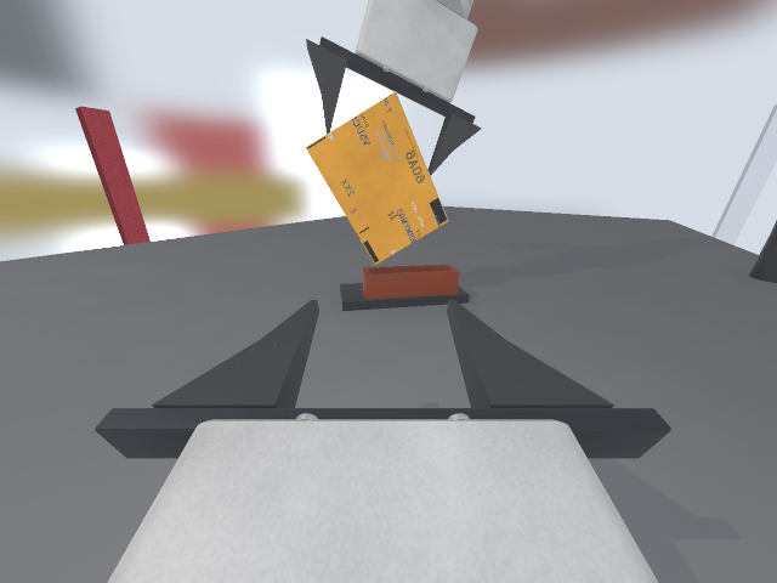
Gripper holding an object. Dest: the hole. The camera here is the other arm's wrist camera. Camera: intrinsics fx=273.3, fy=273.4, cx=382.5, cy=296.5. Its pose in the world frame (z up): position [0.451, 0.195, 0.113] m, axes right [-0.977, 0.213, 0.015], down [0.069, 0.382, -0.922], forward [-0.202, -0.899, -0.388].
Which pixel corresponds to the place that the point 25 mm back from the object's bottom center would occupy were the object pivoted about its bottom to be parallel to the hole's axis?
[411, 215]
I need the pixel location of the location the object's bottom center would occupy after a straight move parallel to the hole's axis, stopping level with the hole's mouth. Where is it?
[408, 267]
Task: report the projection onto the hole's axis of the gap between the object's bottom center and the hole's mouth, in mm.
26.8
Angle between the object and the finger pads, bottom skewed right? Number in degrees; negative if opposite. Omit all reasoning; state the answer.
+48
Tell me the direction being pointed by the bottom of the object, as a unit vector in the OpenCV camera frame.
[0.47, 0.76, 0.45]
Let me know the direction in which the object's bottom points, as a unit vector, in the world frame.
[-0.50, -0.02, -0.87]
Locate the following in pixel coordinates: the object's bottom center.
[409, 241]
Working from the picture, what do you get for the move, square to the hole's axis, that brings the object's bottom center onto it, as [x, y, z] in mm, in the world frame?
[-0.3, 7.0, 0.0]
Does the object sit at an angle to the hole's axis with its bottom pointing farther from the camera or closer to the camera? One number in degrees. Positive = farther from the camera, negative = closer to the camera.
+11
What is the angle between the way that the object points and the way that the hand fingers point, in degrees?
48
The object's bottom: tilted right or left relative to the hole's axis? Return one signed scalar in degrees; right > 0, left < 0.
+28
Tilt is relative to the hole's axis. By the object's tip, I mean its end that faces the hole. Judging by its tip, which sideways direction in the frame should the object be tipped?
Left
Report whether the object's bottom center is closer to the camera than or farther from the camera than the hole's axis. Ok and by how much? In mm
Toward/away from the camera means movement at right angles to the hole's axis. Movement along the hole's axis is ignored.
Hard to tell from this view: probably between 7.0 mm closer and 11.0 mm farther. I'd look again from closer, or from another side.
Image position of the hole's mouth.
[410, 269]
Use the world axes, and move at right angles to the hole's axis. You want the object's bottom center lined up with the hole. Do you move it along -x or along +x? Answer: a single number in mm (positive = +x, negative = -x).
-0.3
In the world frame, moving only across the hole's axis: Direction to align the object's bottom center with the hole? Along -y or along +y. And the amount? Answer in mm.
Hard to tell from this view: probably between 3.0 mm -y and 10.0 mm +y. I'd look again from closer, or from another side.
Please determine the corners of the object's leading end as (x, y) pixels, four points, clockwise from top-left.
[372, 260], [442, 219], [448, 221], [375, 265]
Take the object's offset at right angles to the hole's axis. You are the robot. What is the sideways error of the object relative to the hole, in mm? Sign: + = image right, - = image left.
-2.5 mm
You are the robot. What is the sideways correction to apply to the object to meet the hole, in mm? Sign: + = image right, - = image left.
+2.5 mm
